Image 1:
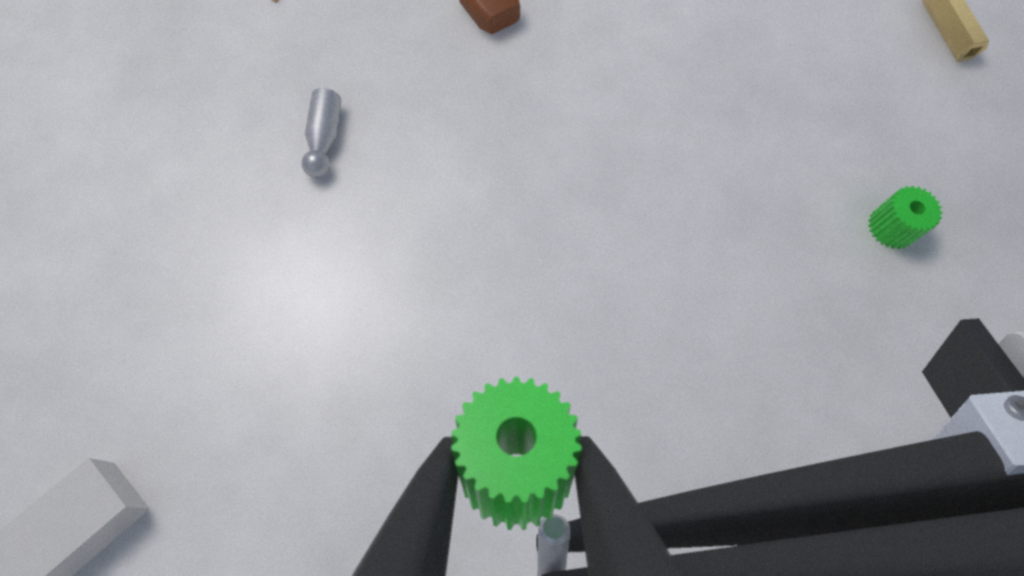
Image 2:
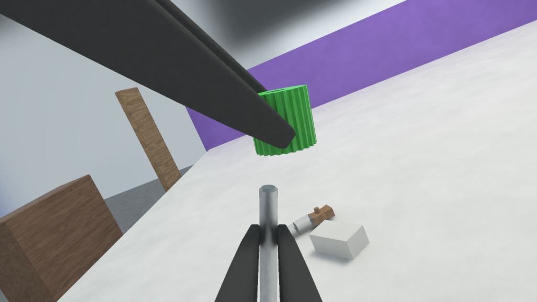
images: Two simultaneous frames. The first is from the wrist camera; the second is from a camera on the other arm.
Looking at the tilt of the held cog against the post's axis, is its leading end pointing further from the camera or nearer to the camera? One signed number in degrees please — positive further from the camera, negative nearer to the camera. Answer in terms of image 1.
11.1

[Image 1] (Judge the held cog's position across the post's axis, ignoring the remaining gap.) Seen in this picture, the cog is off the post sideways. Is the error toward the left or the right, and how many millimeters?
Toward the left, 7 mm

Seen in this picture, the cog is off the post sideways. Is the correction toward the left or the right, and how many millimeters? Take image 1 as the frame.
Toward the right, 7 mm

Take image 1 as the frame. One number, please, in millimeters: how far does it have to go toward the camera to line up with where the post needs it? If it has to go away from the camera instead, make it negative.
+5 mm

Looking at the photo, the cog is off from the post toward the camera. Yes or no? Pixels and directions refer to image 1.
No
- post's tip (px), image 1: (554,527)
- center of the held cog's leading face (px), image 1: (516,471)
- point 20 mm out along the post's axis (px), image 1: (557,478)
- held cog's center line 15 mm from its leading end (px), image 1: (516,445)
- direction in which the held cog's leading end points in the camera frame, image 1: [0.01, 0.53, 0.85]
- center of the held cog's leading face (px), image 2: (286,147)
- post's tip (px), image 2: (268,186)
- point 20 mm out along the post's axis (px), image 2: (268,126)
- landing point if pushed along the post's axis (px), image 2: (285,180)
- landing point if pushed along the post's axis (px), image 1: (517,500)
